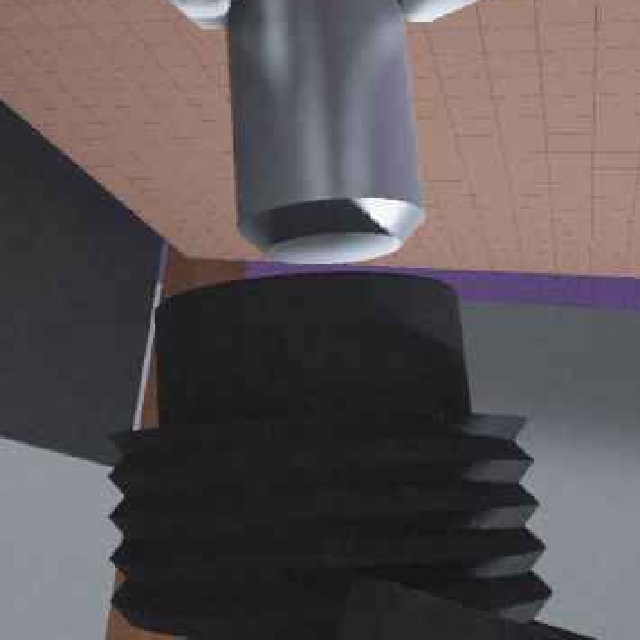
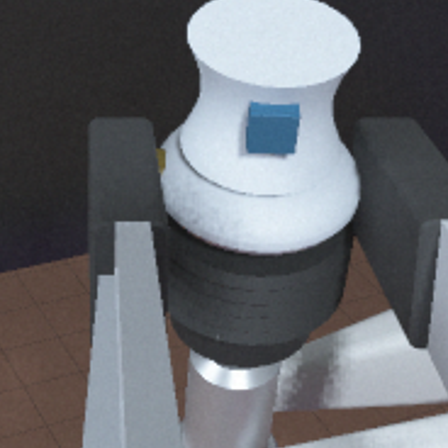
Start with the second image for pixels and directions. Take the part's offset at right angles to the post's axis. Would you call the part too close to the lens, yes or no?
No
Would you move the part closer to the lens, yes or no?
Yes
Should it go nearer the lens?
Yes
